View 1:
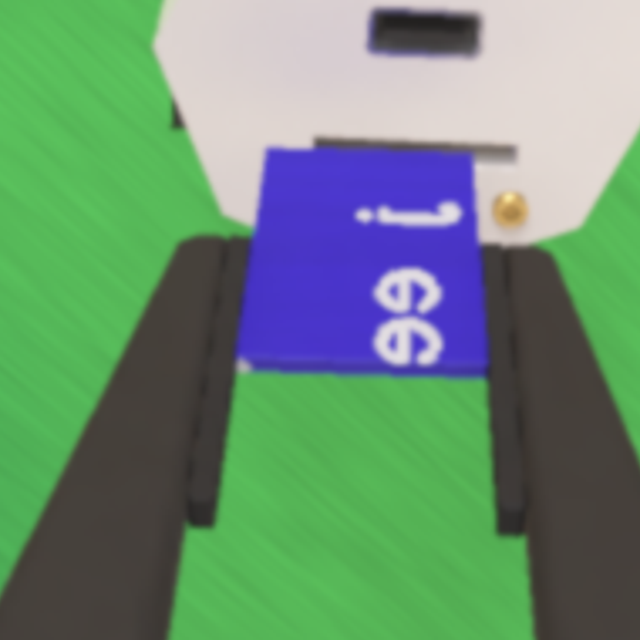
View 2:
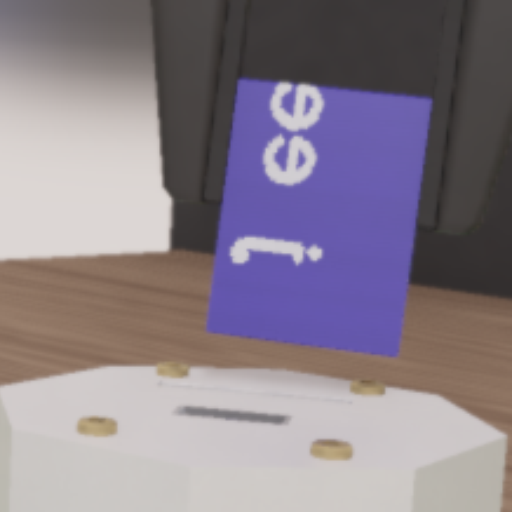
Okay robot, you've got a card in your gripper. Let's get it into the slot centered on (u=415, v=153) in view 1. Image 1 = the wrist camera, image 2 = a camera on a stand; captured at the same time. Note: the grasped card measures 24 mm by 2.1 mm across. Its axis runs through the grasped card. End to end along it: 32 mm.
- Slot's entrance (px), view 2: [254, 392]
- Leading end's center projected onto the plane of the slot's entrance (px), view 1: [367, 125]
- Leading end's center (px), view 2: [301, 344]
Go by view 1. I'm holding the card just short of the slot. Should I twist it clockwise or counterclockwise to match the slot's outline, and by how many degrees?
Clockwise, 2 degrees.
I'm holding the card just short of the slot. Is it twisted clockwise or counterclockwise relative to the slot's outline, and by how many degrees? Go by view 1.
Counterclockwise, 2 degrees.
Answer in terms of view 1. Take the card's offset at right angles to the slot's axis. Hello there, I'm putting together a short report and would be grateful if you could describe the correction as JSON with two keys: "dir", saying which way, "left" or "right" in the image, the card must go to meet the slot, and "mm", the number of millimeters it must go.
{"dir": "right", "mm": 5}
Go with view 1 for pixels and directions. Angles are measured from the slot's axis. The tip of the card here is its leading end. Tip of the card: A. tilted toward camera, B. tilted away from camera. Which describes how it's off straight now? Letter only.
A
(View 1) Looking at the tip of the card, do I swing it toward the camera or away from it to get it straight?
Away
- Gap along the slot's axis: 7 mm
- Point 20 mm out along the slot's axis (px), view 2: [263, 236]
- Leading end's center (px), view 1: [369, 156]
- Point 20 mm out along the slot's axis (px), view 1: [427, 248]
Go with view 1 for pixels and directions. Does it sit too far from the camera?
No.
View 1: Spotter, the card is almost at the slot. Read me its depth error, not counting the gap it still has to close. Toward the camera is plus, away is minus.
+4 mm
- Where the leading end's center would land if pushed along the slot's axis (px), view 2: [297, 401]
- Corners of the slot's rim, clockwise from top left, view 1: [313, 137], [517, 145], [515, 168], [311, 160]
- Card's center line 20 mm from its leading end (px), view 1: [364, 279]
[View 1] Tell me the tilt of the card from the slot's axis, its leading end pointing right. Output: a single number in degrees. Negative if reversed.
+4
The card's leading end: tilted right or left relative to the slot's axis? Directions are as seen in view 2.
Left
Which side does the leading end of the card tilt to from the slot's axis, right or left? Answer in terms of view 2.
Left
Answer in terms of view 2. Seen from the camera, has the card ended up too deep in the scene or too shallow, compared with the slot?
Too shallow
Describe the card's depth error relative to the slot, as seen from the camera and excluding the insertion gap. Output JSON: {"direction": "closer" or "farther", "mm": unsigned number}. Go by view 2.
{"direction": "closer", "mm": 4}
